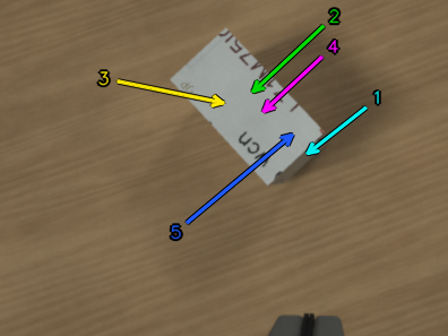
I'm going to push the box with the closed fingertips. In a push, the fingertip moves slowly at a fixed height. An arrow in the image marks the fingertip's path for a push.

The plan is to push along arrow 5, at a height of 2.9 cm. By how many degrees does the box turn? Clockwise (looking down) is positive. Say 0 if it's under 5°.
-36
